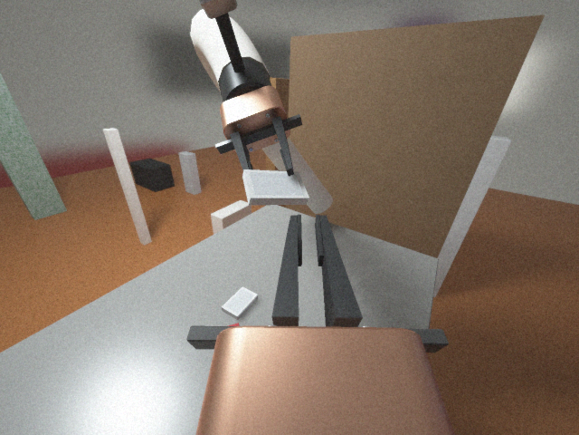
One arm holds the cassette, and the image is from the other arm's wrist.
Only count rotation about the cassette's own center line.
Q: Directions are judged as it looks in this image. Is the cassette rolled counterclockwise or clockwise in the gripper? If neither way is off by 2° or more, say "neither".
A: clockwise
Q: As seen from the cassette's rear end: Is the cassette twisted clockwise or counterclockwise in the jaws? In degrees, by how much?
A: 30.7° counterclockwise
